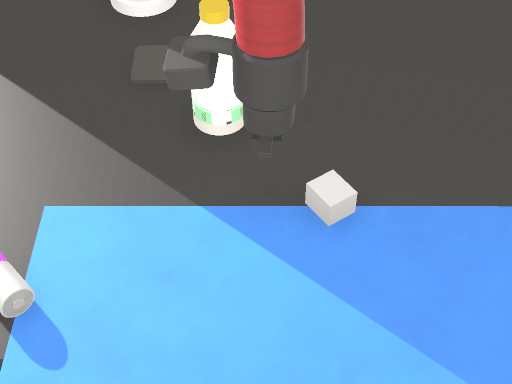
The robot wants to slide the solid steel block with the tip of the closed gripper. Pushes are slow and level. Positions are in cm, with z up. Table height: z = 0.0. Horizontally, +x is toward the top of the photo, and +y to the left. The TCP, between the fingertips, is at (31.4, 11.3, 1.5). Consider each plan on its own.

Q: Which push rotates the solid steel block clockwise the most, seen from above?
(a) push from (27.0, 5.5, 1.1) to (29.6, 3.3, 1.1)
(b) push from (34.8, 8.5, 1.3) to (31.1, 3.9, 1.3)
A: (b)

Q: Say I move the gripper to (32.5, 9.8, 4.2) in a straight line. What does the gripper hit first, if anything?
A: Nothing

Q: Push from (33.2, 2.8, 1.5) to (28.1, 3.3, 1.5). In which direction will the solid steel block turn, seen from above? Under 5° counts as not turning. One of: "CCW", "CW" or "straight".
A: CW

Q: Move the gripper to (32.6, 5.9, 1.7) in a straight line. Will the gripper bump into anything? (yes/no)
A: yes

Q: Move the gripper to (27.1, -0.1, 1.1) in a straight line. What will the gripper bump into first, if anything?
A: The solid steel block

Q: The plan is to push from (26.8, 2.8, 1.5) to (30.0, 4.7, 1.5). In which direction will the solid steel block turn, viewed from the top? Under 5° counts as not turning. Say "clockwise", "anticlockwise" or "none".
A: none

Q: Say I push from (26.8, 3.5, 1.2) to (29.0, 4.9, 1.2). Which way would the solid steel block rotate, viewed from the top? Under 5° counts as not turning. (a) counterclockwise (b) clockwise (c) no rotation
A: b

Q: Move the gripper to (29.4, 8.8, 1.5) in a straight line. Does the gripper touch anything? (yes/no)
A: no

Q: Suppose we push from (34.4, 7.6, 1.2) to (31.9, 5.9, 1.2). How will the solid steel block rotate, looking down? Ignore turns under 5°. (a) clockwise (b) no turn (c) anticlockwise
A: b

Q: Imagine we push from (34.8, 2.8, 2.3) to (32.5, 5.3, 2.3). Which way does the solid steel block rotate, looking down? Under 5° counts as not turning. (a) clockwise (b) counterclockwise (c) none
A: b

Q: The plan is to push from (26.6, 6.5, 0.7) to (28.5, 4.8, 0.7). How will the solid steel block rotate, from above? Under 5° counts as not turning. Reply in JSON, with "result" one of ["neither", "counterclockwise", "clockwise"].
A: {"result": "counterclockwise"}

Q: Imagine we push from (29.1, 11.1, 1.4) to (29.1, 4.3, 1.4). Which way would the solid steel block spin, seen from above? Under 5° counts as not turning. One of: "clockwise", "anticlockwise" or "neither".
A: anticlockwise

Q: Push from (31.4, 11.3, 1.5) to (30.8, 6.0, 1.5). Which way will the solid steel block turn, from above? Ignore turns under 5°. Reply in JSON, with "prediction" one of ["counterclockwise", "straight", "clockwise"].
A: {"prediction": "clockwise"}

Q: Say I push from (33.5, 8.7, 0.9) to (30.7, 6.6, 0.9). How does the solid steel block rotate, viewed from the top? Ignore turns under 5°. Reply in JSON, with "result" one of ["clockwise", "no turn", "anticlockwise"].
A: {"result": "anticlockwise"}
